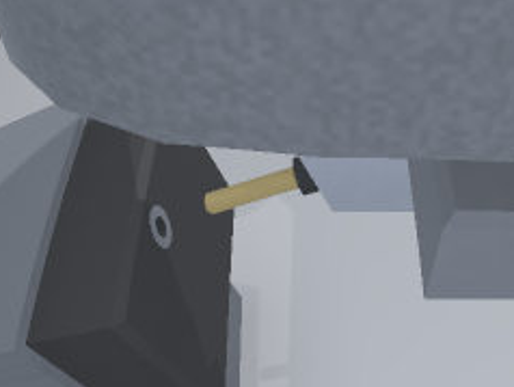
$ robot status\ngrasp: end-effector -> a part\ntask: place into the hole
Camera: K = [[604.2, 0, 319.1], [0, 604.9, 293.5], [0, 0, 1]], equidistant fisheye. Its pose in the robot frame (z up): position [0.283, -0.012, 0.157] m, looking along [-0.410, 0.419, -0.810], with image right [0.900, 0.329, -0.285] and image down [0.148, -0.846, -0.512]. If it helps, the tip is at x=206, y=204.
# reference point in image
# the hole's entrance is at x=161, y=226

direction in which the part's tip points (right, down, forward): [-0.95, 0.24, 0.21]

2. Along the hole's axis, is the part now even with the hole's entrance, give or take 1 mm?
no
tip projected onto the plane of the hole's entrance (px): x=162, y=216
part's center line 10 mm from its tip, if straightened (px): x=257, y=192

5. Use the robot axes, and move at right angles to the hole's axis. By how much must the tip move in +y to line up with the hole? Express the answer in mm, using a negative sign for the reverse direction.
-2

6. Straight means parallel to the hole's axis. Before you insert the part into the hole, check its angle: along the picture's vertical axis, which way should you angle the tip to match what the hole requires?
Up

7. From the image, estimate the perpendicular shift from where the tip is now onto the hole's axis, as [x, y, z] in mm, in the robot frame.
[0.9, -2.2, -0.1]

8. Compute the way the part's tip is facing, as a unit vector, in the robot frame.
[-0.91, -0.42, -0.03]

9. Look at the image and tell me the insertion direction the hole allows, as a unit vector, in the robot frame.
[-0.92, -0.38, 0.00]

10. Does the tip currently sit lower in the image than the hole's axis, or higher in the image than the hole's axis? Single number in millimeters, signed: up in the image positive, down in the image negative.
2

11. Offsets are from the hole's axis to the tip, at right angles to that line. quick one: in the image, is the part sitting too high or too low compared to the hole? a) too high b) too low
a
